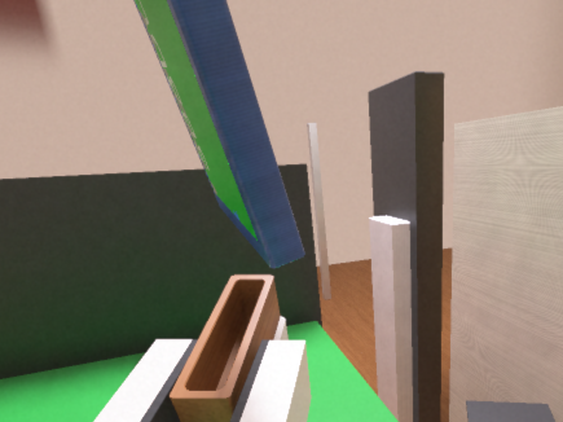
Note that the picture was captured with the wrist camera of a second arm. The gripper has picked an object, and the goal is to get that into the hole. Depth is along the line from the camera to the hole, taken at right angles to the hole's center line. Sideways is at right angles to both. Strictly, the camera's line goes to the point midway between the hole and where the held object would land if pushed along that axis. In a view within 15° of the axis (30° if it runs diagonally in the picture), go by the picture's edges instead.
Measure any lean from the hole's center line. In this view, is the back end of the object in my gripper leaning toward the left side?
Yes
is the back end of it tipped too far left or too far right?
left
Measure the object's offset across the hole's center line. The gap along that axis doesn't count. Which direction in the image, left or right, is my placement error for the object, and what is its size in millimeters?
Right, 11 mm
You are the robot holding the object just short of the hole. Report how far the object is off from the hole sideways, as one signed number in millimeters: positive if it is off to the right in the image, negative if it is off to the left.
+11 mm
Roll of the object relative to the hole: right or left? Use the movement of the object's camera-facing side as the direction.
right
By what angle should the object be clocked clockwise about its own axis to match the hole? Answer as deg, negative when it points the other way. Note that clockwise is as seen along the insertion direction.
30
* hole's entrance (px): [230, 325]
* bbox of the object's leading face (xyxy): [219, 197, 307, 270]
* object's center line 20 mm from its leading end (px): [223, 141]
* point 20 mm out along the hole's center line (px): [214, 263]
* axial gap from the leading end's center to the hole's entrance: 30 mm
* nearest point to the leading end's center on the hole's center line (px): [205, 227]
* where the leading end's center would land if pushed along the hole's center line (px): [273, 324]
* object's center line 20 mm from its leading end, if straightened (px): [240, 139]
